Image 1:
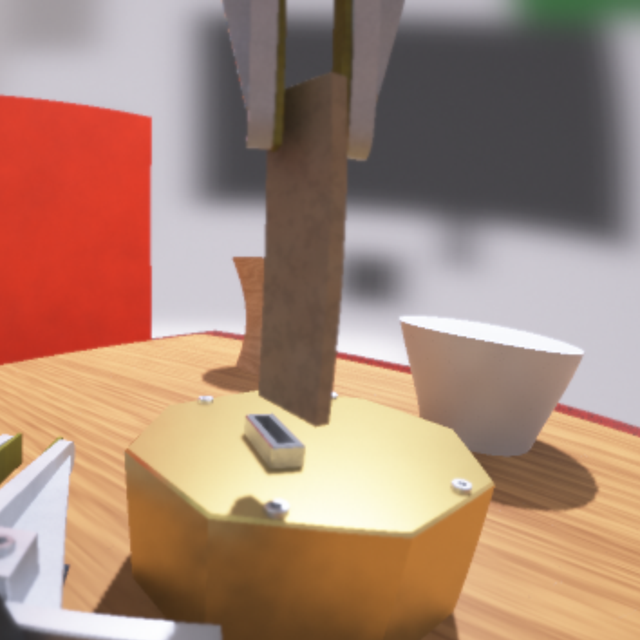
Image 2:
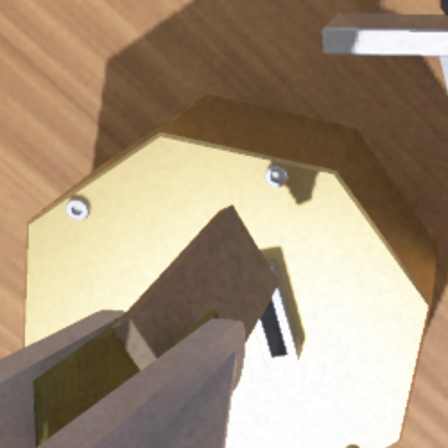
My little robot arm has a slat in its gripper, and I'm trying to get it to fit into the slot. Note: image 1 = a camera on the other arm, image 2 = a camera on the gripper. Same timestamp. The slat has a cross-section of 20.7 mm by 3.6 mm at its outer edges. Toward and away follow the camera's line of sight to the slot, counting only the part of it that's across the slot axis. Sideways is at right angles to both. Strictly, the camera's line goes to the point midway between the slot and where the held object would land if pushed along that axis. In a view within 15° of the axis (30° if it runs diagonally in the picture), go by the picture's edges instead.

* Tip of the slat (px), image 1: [291, 409]
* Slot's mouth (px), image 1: [273, 428]
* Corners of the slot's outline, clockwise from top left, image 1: [253, 416], [269, 415], [295, 442], [278, 443]
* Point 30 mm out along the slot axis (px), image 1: [279, 315]
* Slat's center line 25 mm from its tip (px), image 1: [299, 290]
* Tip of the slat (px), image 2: [249, 247]
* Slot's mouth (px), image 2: [268, 318]
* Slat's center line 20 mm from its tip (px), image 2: [228, 277]
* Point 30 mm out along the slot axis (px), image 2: [242, 375]
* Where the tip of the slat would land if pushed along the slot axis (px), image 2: [261, 228]
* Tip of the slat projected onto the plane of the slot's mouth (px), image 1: [286, 464]
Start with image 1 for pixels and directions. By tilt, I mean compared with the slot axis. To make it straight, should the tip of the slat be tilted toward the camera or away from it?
The tip should be tilted 2° toward the camera.
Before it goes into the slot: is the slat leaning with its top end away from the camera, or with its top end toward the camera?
toward
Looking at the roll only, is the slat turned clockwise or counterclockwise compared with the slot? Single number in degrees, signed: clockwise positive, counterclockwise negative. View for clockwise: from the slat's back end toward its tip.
-16
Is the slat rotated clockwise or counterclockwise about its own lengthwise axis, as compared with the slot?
Counterclockwise
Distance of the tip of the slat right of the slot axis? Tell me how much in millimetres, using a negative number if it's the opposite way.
+4.0
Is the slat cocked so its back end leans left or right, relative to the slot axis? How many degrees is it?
1 deg right
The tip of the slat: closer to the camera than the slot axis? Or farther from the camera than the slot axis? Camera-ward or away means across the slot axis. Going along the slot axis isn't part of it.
Closer
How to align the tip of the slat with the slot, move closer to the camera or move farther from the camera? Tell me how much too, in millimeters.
23.1 mm farther
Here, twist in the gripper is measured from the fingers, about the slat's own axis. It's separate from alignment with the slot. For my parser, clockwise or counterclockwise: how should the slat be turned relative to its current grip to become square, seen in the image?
clockwise
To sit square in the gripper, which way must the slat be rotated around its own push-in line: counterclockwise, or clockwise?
It must be rotated clockwise, by 30 degrees.
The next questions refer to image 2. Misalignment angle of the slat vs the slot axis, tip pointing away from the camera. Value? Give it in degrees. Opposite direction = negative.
+2
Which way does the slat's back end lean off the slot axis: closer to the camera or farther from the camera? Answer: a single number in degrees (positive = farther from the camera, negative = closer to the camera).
-2
